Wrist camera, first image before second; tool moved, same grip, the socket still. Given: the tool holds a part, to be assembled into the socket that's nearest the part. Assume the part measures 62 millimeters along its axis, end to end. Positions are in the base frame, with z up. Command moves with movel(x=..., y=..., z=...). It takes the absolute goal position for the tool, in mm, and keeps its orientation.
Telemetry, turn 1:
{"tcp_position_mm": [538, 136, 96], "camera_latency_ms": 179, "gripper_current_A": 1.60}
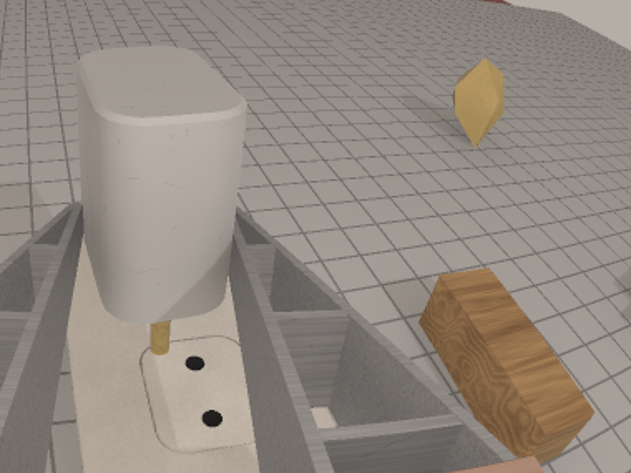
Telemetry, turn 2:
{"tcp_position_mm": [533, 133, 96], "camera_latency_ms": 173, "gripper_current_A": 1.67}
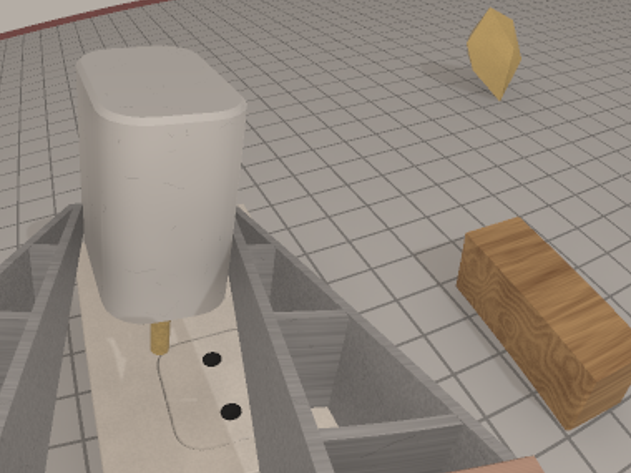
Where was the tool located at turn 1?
[538, 136, 96]
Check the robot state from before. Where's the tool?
[533, 133, 96]
